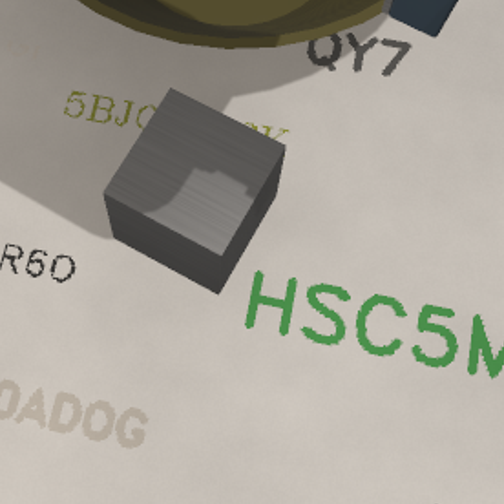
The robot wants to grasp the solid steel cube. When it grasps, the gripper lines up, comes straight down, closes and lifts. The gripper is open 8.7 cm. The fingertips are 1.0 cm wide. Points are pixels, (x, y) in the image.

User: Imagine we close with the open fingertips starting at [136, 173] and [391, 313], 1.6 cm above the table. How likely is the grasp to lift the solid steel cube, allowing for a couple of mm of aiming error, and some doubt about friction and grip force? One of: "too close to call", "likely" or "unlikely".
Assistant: too close to call
